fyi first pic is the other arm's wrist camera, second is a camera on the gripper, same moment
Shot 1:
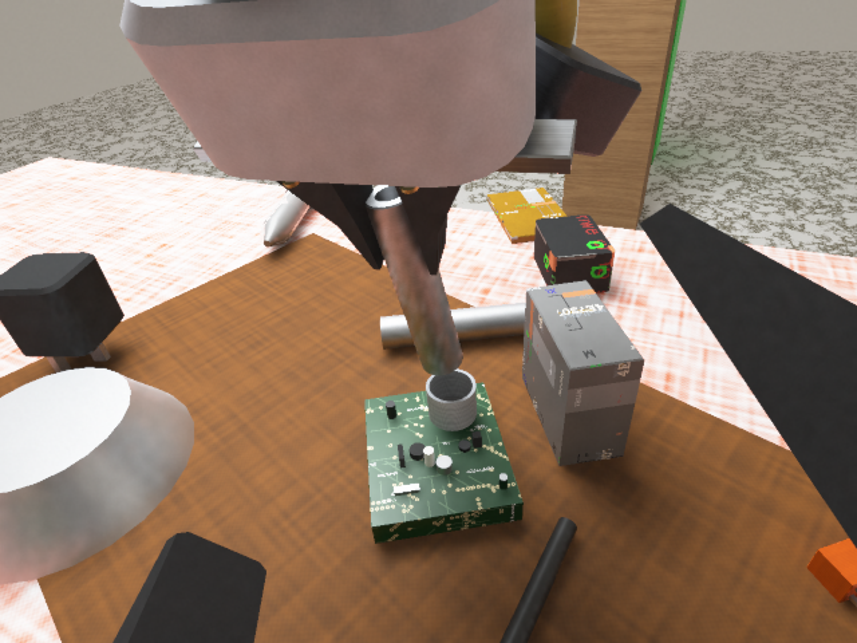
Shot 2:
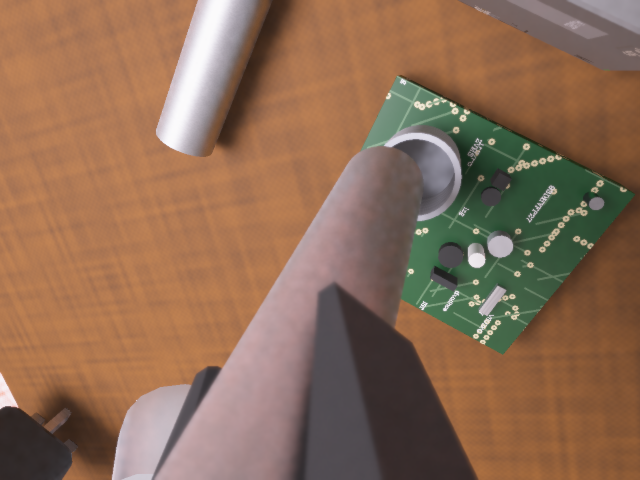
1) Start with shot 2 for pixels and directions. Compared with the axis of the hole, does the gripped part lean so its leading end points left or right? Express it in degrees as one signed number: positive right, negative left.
1
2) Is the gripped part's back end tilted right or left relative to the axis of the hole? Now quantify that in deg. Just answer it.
Left, 1°
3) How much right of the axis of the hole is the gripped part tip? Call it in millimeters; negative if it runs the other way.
-6.3
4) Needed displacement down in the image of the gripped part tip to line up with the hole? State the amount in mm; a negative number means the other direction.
0.4
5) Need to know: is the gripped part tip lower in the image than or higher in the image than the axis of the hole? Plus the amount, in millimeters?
Higher, 0.4 mm
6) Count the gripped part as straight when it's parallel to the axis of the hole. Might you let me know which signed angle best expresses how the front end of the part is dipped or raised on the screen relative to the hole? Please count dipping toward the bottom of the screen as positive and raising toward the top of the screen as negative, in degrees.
-11°
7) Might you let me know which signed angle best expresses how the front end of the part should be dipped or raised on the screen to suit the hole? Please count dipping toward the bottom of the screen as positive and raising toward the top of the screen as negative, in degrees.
+11°
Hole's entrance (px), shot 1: [450, 385]
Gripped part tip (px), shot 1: [442, 359]
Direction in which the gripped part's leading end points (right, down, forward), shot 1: [0.24, 0.74, 0.63]
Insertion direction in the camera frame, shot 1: [0.08, 0.81, 0.58]
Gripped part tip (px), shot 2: [382, 185]
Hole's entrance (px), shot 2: [414, 178]
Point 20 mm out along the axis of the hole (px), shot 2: [406, 200]
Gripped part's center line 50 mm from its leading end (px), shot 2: [320, 339]
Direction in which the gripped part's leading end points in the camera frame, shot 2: [0.28, -0.51, 0.81]
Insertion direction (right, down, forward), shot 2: [0.27, -0.34, 0.90]
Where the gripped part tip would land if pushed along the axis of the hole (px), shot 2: [388, 175]
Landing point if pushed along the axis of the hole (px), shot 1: [443, 377]
